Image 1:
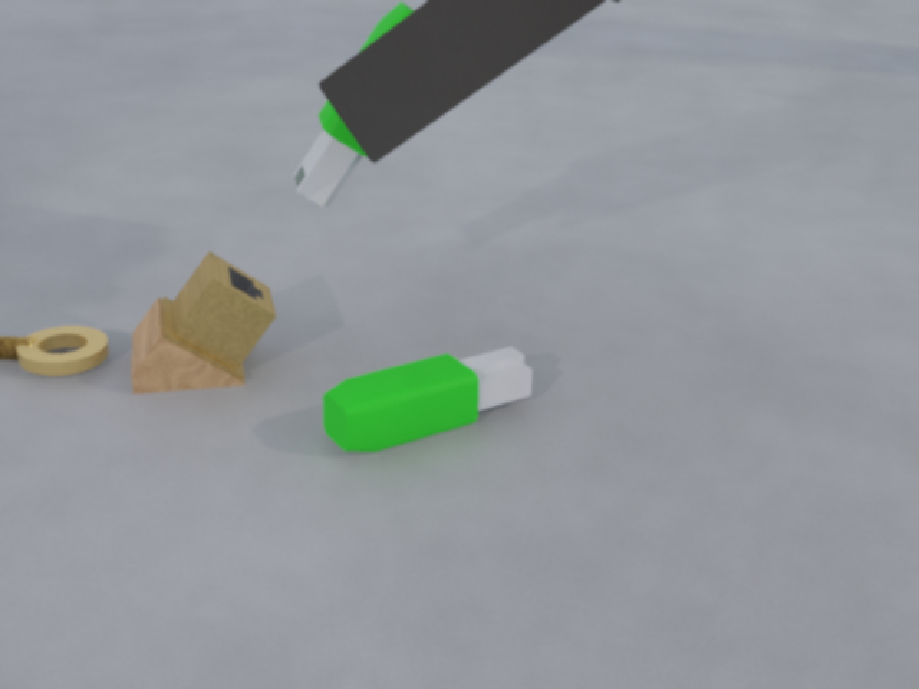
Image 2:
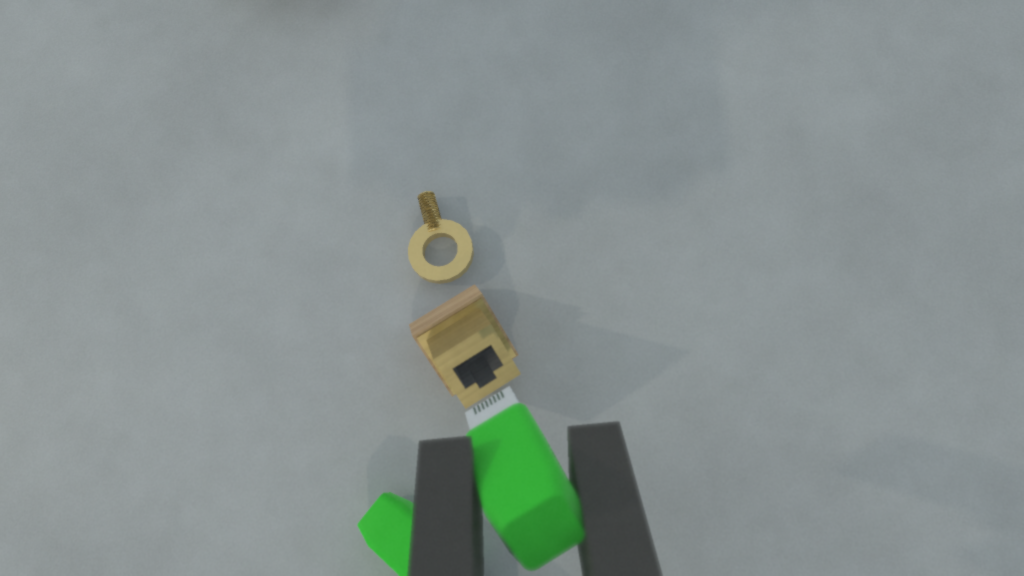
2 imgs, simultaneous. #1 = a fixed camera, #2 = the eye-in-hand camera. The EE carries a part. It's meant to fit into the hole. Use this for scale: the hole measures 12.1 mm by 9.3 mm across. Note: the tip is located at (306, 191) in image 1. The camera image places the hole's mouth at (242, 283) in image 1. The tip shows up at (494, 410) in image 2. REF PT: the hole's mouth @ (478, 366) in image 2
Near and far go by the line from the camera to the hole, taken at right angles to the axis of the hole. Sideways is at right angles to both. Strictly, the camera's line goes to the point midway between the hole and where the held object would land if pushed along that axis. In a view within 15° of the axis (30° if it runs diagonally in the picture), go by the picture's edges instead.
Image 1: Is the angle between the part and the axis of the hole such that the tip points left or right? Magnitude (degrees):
right, 2 deg
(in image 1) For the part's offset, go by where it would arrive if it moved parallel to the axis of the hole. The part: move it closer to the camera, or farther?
Farther
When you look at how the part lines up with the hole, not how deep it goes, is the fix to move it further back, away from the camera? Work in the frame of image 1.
Yes
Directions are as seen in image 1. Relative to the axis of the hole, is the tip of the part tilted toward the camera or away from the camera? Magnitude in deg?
away, 3 deg
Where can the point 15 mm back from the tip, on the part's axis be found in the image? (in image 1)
(343, 137)
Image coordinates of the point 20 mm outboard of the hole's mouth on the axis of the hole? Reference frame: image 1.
(291, 215)
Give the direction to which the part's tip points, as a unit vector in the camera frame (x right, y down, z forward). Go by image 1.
[-0.57, 0.78, 0.26]
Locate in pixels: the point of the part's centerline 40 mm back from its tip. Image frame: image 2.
(534, 509)
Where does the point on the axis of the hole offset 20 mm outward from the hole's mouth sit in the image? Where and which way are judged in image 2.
(494, 397)
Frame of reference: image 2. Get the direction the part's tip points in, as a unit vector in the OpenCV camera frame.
[-0.19, -0.22, 0.96]
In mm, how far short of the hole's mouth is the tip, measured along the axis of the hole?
26.8 mm
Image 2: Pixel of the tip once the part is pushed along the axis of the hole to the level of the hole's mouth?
(472, 367)
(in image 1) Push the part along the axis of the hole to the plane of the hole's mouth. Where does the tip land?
(240, 283)
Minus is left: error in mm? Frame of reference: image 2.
-1.4 mm
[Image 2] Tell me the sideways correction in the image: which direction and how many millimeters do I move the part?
Right, 1.4 mm
